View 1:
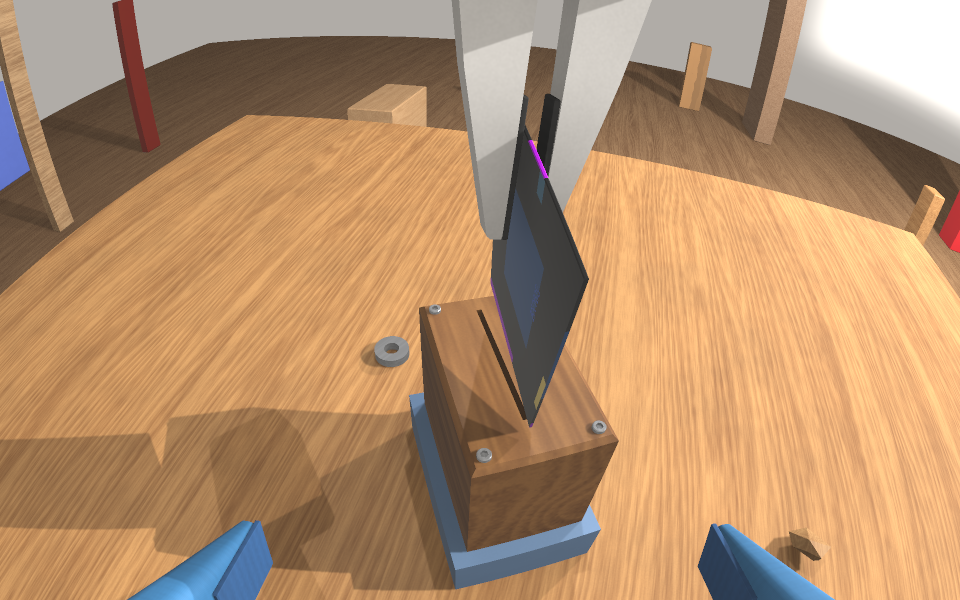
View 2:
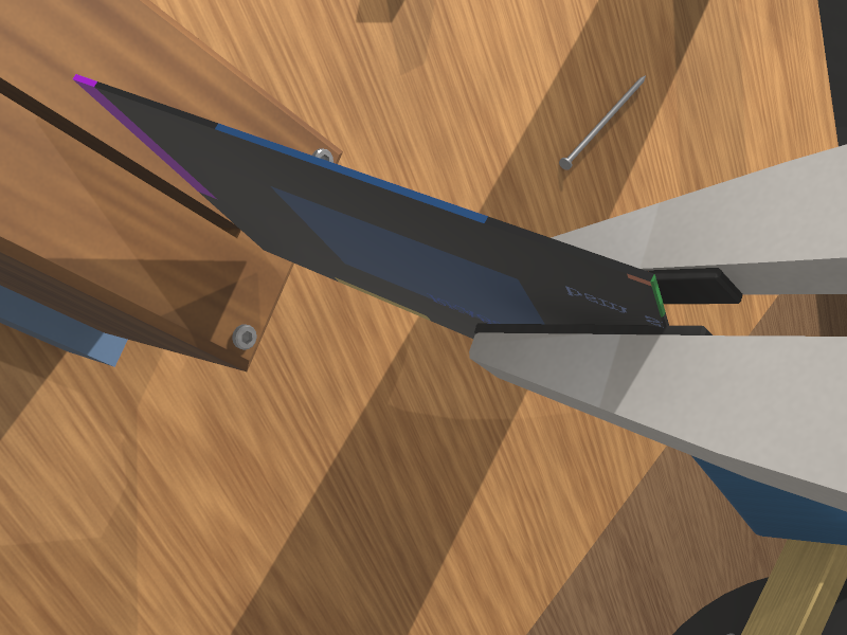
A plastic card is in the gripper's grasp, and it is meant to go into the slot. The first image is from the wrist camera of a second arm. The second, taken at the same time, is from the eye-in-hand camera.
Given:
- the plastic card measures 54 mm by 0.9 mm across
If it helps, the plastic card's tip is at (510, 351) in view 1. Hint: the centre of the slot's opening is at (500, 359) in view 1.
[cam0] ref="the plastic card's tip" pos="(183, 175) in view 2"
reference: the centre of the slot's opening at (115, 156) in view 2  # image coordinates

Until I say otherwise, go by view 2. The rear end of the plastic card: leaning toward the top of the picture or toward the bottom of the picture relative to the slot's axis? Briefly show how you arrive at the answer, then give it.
Tip at (183, 175)
50 mm back along its center line: (433, 273)
If it were straight, that would be at (390, 176)
The difference has a component of 102.3 px toward the bottom of the picture
At about 7.61 px/mm, that's 102.3 / 7.61 = 13.4 mm
Its rear end leans asin(13.4 / 50) = 16° that way, so its tip points toward the top of the picture
So: down
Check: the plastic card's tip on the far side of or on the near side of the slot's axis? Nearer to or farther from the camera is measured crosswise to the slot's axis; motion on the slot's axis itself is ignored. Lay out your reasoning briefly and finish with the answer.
View 2: tip at (183, 175), slot at (115, 156)
View 1: tip at (510, 351), slot at (500, 359)
Let g be the gap along the axis, d the offset away from view 2's camera, and s the offset downward in view 2
s ≈ 3.2 mm
In view 2 it looks 10.3 mm out along the axis: 0.44 g + 0.9 d - 0.02 s = 10.3
In view 1 it looks 3.1 mm out along the axis: 0.69 g - 0.44 d - 0.58 s = 3.1
Solving: g = 11.1 mm, d = 6.1 mm
So: far side
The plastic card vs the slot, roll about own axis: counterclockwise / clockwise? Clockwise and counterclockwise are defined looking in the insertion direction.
clockwise
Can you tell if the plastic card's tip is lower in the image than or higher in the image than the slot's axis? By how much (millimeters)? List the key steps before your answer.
Tip at (183, 175), slot at (115, 156)
Gap along the axis ≈ 11.0 mm
Pushed straight in, it lands at (150, 175)
Its miss has a component of 18.8 px toward the bottom of the picture
Scale that way ≈ 5.98 px/mm
Offset = 18.8 / 5.98 = 3.1 mm
So: lower, 3.1 mm
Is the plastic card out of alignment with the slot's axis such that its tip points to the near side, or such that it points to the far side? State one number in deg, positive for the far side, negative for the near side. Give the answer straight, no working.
-13
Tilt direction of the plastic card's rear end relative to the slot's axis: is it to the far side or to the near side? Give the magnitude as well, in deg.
far side, 13°
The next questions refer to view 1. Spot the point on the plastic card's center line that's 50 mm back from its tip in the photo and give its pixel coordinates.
(523, 266)
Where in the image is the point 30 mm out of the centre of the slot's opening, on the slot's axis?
(506, 294)
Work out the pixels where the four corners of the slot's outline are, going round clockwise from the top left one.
(476, 310), (481, 309), (528, 418), (522, 419)
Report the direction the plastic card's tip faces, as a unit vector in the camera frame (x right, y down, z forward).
[-0.01, 0.51, 0.86]
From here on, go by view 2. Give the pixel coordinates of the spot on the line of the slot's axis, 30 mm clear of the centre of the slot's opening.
(212, 154)
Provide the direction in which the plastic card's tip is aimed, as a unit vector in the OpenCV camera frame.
[-0.81, -0.34, 0.47]
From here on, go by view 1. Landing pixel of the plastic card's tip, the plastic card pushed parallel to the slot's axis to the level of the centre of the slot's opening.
(507, 373)
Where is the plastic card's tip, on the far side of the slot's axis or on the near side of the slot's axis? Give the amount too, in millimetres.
near side, 6.2 mm
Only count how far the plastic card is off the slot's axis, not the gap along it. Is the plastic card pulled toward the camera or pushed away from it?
pulled
